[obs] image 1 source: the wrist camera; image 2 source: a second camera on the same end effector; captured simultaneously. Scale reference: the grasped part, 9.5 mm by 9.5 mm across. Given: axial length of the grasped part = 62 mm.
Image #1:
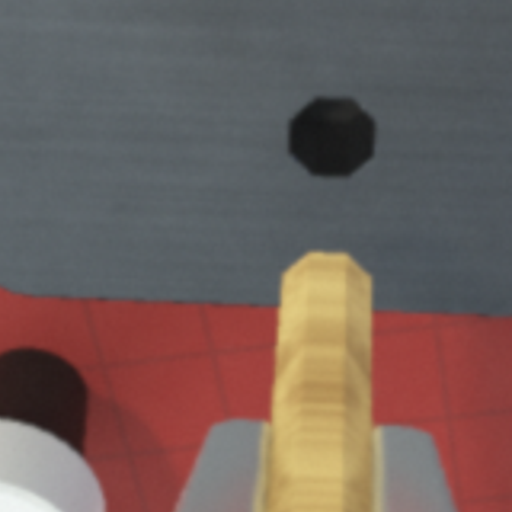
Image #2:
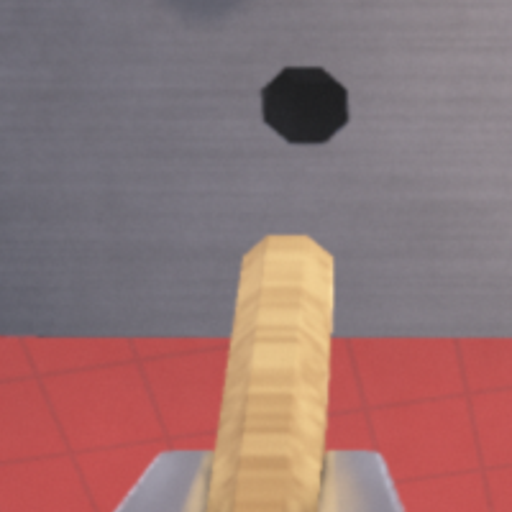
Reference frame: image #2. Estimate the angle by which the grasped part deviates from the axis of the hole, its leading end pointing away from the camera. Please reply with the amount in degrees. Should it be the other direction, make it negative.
-0.2
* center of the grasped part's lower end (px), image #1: (326, 290)
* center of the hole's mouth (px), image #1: (332, 138)
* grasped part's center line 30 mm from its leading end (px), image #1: (320, 454)
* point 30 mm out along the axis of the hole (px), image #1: (327, 256)
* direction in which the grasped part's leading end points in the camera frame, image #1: [0.02, -0.62, 0.79]
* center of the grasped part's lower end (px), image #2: (288, 270)
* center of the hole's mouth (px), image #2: (304, 106)
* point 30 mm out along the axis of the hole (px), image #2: (292, 233)
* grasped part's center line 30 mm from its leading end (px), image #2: (270, 457)
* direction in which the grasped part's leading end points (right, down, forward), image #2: [0.00, -0.60, 0.80]
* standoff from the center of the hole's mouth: 37.4 mm
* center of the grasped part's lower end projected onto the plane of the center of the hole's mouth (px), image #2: (304, 106)
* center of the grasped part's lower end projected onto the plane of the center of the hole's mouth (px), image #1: (332, 139)
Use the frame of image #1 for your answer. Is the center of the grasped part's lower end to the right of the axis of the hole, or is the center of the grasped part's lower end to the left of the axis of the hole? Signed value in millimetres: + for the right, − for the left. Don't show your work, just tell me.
0.0
